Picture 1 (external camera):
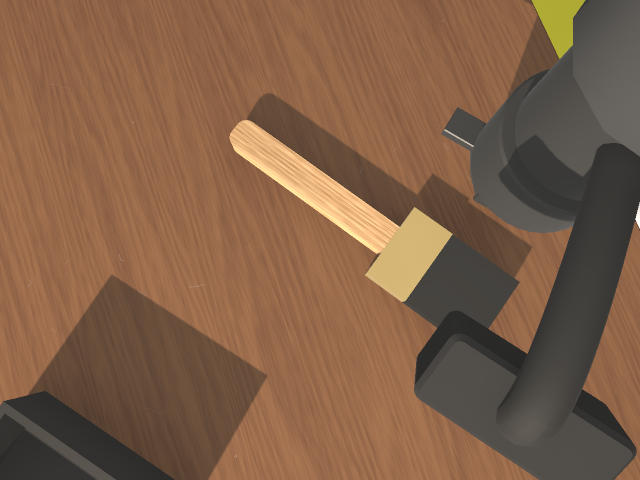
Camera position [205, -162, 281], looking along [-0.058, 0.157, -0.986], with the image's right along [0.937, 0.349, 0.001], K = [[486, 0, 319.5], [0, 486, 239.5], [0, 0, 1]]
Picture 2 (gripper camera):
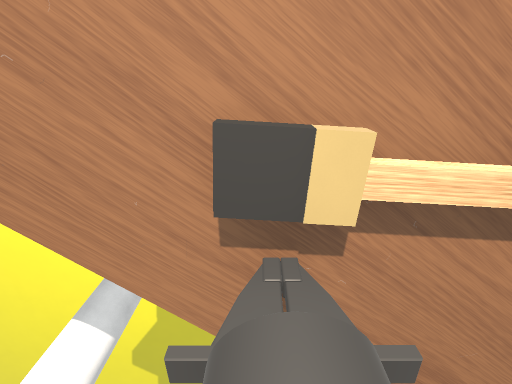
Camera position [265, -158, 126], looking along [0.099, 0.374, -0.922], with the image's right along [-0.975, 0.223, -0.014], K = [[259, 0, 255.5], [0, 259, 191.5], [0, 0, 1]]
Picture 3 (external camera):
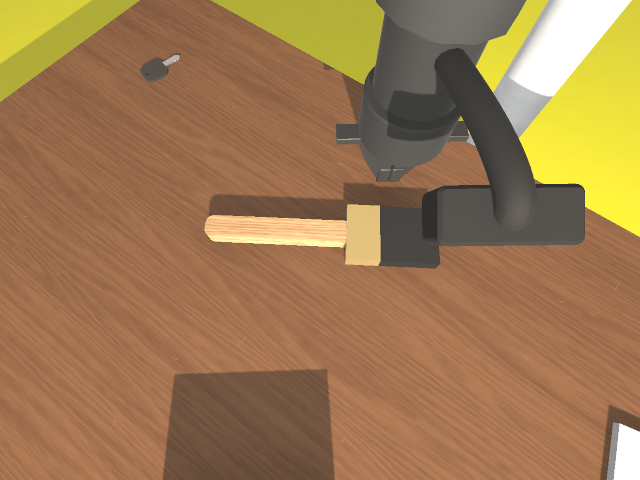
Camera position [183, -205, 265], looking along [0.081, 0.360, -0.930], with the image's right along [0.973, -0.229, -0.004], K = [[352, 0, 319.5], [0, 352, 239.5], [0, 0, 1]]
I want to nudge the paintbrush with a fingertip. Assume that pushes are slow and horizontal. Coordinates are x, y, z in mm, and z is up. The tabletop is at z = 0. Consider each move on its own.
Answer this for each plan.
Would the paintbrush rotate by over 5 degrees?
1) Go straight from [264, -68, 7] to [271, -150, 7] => Yes
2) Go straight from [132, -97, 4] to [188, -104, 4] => No
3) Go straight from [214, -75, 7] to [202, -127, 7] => Yes
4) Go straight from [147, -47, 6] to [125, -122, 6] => Yes
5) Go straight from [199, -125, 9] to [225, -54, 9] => Yes
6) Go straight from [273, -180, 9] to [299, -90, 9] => Yes
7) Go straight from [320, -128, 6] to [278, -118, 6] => No
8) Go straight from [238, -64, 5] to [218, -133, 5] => Yes
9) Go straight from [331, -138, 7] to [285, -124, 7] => No
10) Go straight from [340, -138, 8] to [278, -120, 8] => No
